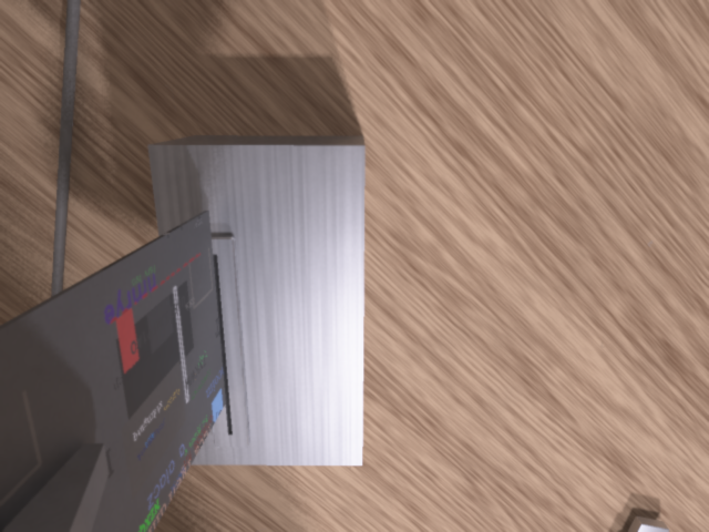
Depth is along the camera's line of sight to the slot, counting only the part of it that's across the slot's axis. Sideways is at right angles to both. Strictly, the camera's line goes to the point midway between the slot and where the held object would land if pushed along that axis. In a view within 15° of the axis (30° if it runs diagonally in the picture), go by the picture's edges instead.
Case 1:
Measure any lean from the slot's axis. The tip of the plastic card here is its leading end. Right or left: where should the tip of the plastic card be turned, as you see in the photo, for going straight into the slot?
left

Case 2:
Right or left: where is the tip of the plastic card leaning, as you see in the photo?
right

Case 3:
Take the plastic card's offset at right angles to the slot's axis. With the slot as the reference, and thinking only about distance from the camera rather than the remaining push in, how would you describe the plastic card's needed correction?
Further from the camera

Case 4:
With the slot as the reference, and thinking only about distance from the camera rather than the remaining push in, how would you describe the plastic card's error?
Closer to the camera than the target

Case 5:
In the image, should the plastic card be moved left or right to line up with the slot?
Right

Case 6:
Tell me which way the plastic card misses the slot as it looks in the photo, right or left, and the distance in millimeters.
Left, 6.6 millimeters

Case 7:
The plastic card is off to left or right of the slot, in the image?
Left
